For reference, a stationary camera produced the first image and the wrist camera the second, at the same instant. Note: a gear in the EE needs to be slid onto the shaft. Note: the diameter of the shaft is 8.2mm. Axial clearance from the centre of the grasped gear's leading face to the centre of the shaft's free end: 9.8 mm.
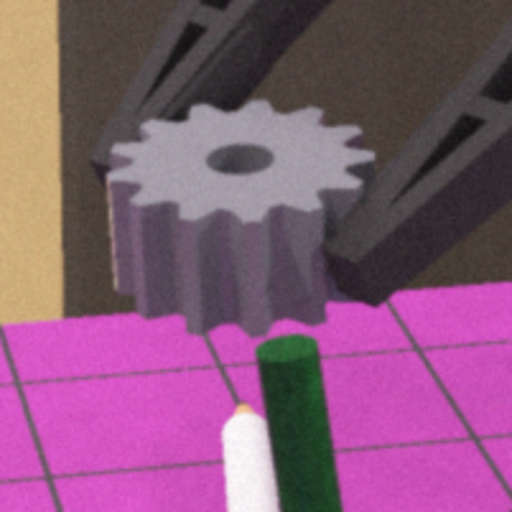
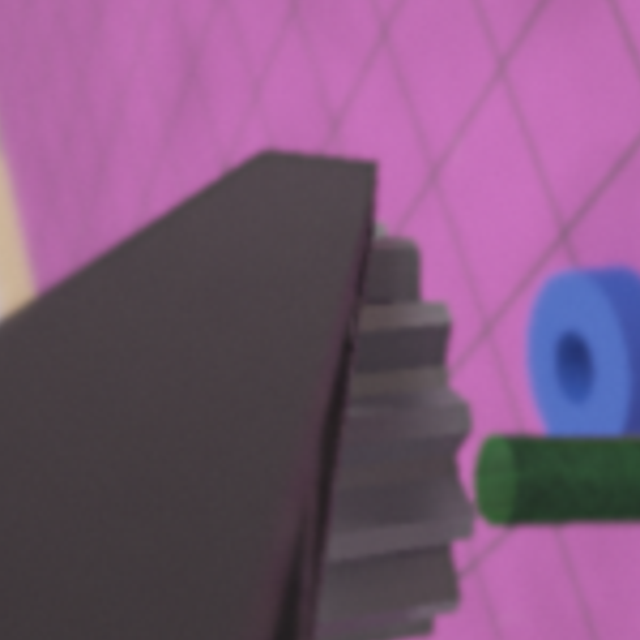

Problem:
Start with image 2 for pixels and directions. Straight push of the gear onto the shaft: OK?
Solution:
No. Tilt the gear's back end 7 degrees toward the top of the picture and 5 degrees to the near side, pivoting on its leading end. Shift the gear 4 mm toward the bottom of the picture and 2 mm to the far side. Then guide it straight on.
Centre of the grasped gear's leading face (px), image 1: [246, 271]
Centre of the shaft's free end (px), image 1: [286, 347]
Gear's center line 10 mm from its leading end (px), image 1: [242, 201]
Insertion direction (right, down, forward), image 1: [0.15, 0.94, 0.30]
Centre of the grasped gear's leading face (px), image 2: [398, 428]
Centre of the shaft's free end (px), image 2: [493, 480]
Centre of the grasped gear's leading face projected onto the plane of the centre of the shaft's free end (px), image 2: [505, 429]
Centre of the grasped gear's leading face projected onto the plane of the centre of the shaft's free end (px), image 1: [257, 341]
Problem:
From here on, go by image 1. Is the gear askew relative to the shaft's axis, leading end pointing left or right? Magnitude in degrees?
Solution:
5 degrees left
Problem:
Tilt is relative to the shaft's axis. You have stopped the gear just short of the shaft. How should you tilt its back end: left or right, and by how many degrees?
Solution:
Left, 5°
